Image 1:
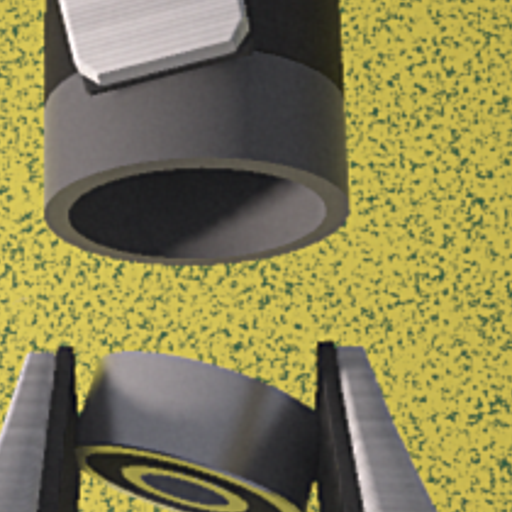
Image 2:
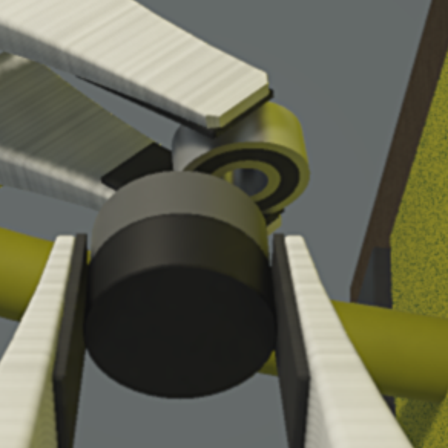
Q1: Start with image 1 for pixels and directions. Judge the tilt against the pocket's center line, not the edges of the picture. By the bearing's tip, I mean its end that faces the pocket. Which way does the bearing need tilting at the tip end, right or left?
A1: Left
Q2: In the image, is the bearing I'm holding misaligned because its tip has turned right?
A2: Yes
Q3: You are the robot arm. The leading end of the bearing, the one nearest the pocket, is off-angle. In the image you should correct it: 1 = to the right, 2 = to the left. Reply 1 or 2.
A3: 2
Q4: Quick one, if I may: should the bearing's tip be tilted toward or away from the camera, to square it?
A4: Toward
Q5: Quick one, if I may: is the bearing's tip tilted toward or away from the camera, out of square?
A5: Away
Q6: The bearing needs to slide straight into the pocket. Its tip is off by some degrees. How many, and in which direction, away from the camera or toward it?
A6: 3 degrees, away from the camera.
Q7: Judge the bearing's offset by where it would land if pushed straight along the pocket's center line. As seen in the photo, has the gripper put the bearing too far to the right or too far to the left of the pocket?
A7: It has put it too far to the right.
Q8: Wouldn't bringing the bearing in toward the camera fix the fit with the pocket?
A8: Yes
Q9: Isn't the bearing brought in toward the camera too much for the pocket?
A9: No
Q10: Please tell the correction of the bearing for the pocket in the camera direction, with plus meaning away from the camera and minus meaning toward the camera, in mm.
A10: -12.2 mm
